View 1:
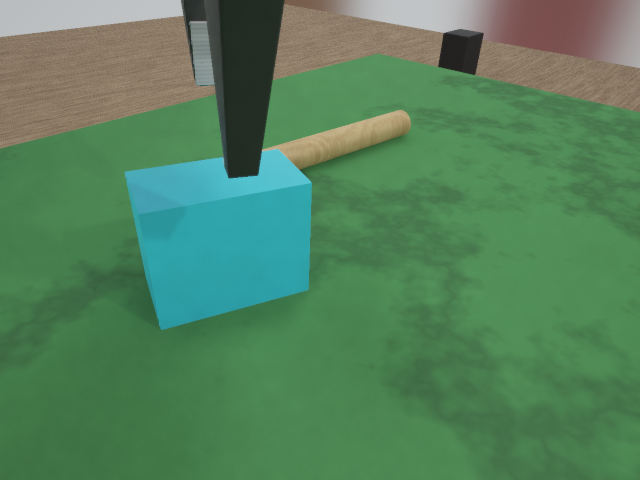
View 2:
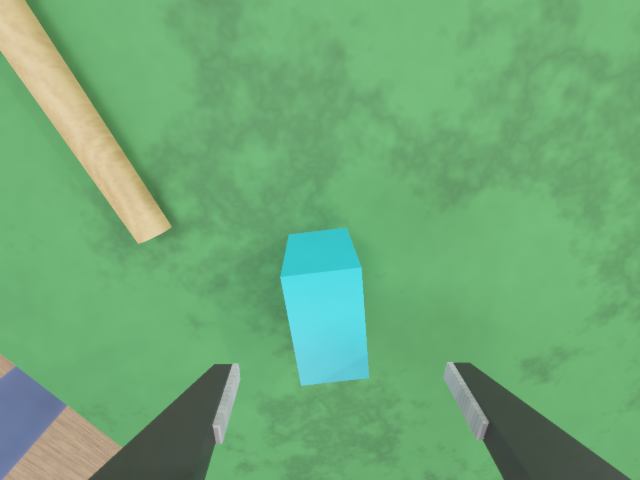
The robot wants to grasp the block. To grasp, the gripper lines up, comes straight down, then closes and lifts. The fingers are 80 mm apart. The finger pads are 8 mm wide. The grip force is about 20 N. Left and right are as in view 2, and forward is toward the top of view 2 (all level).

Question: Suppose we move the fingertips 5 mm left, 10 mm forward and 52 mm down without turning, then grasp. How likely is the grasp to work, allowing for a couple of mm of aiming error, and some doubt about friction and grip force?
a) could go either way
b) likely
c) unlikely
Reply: b

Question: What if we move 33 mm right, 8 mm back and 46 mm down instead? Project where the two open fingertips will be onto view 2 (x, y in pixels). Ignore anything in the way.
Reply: (321, 314) and (464, 314)

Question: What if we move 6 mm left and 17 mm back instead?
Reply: (229, 402) and (423, 400)

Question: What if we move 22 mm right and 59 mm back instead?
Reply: (301, 467) and (470, 463)

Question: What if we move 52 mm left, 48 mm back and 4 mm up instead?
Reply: (126, 466) and (312, 462)

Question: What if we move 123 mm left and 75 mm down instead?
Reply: (66, 279) and (198, 280)

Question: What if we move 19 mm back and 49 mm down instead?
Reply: (263, 327) and (401, 327)

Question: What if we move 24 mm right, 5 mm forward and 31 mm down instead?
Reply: (304, 309) and (467, 310)
